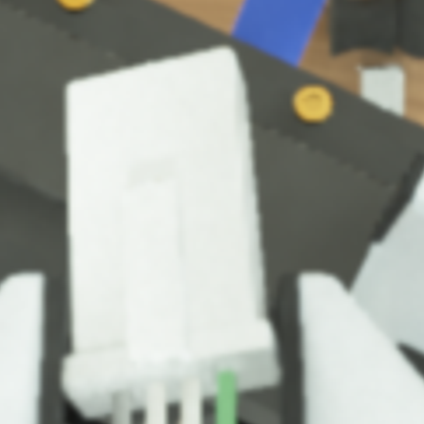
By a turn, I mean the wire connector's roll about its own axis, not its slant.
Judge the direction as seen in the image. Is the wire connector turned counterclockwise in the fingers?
yes
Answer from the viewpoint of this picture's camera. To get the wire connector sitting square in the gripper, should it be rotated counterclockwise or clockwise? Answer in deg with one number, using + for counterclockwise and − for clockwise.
-16
